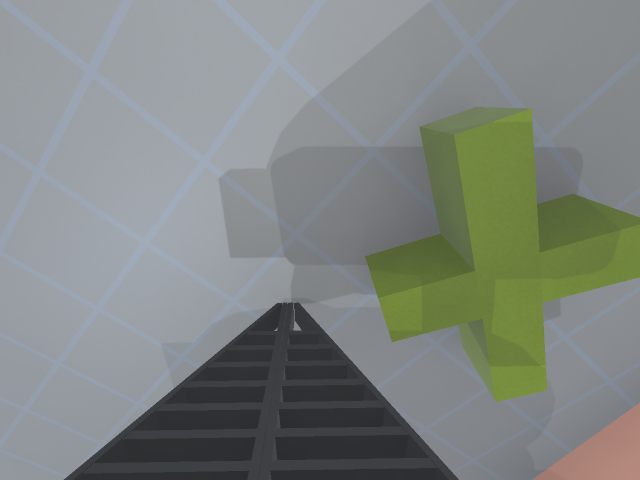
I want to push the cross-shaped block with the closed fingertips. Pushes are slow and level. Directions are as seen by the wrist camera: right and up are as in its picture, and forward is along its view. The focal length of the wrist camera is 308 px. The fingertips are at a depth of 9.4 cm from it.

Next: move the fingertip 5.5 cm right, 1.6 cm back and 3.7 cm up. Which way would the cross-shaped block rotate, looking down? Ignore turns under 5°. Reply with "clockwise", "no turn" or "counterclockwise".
clockwise

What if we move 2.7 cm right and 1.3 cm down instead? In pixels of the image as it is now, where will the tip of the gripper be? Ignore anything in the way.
(378, 353)

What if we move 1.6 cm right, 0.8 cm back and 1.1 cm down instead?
(342, 357)
